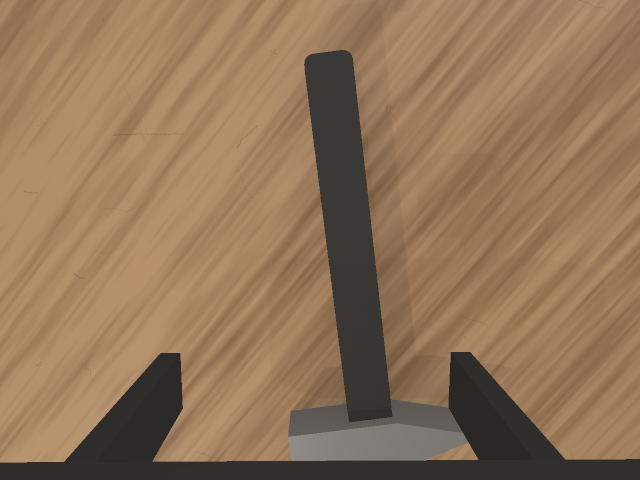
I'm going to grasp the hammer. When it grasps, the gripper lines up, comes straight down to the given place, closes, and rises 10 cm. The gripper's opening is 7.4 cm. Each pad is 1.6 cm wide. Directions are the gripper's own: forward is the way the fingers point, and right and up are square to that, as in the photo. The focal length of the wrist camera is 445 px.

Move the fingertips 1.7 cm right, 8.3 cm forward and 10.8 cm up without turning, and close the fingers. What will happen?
It swings in the fingers, since they grip too far from its center of mass.
